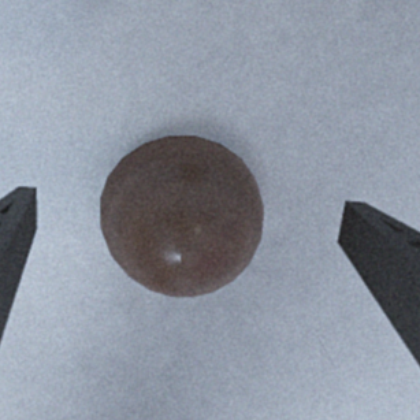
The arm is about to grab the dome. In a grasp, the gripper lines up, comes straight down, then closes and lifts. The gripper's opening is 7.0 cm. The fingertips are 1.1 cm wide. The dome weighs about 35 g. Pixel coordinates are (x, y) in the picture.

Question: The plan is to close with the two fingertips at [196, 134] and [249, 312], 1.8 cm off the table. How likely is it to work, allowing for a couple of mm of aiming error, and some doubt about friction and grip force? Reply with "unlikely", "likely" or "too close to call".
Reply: unlikely
